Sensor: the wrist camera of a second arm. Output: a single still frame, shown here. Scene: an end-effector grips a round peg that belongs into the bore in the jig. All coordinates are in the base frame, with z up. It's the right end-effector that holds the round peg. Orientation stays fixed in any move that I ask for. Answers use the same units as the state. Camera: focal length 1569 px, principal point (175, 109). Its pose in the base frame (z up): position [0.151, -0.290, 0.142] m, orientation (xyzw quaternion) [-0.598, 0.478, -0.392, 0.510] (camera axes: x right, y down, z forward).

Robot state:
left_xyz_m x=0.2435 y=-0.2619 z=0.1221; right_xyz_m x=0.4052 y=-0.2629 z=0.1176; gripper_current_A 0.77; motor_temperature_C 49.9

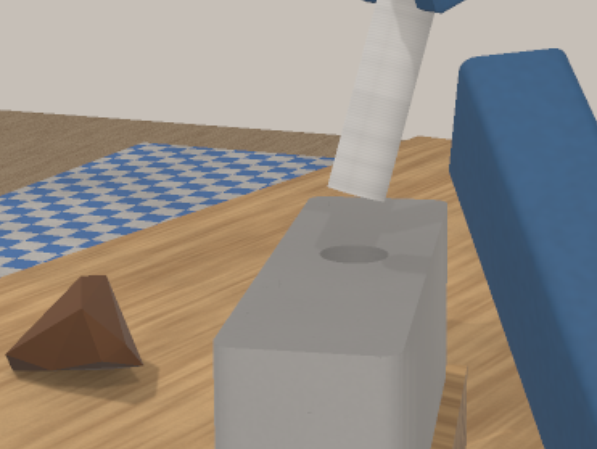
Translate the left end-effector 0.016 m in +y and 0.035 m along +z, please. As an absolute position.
x=0.2435 y=-0.2459 z=0.1571
